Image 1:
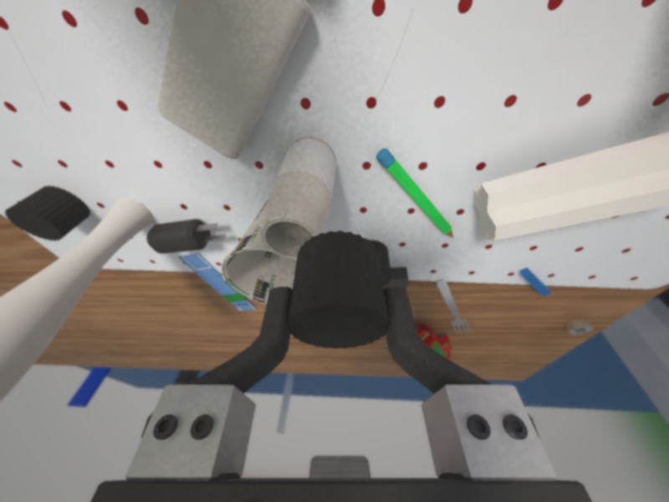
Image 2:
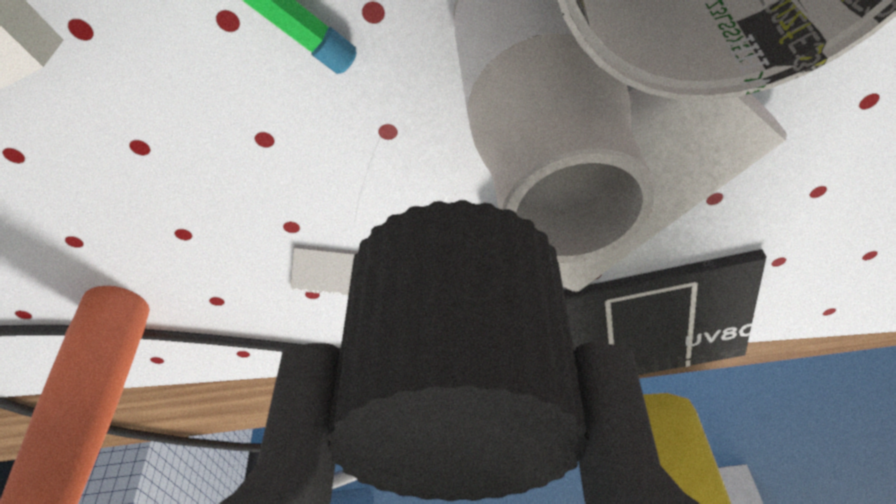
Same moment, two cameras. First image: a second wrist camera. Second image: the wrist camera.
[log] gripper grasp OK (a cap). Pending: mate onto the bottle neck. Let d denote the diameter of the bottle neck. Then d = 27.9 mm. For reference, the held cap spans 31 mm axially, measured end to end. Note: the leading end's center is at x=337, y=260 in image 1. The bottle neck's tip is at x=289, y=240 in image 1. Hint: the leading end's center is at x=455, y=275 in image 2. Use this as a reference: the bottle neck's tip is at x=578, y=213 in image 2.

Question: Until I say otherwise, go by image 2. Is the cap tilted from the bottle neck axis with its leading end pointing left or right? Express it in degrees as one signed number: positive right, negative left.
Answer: +4
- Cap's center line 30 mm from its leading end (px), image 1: x=338, y=328
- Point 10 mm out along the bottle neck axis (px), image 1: x=285, y=256
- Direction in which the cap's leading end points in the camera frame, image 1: [0.00, -0.73, 0.68]
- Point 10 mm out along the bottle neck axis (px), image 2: x=591, y=253
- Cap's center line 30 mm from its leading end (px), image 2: x=457, y=448
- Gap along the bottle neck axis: 12.1 mm
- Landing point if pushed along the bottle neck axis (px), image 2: x=450, y=225
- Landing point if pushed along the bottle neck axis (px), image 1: x=339, y=240
